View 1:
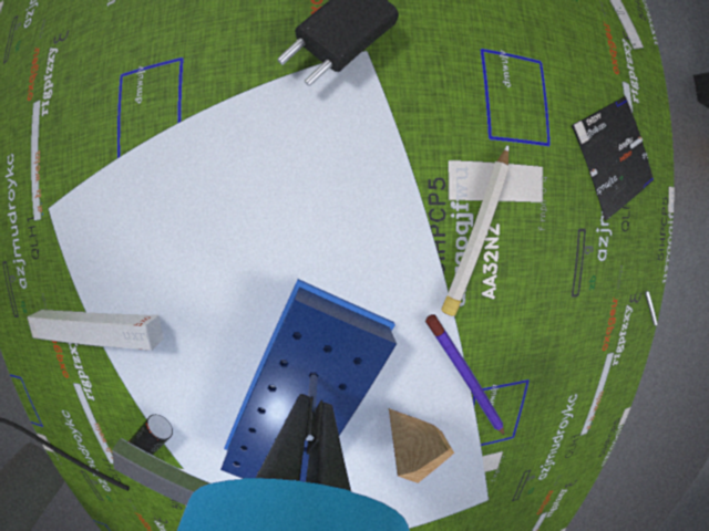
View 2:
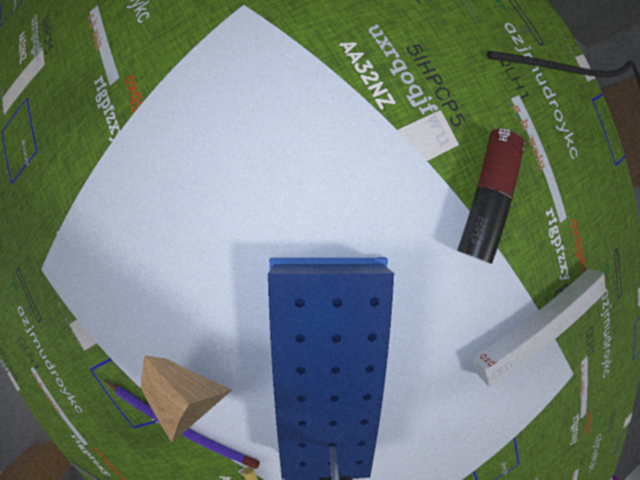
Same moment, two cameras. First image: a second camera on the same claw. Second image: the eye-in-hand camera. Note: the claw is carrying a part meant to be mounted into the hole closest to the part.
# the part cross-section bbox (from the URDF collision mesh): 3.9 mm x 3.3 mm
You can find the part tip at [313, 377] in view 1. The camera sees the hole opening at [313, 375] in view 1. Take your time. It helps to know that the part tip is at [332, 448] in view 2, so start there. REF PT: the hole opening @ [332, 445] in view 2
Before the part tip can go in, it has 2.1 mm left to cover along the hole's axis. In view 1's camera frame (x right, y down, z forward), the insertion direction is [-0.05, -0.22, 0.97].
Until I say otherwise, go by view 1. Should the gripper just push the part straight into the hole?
Yes. It's lined up and straight, so slide it straight in.
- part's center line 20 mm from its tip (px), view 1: [311, 401]
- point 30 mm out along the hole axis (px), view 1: [311, 411]
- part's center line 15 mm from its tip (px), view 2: [334, 467]
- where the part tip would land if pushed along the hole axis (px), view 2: [332, 445]
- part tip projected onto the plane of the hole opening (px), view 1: [313, 375]
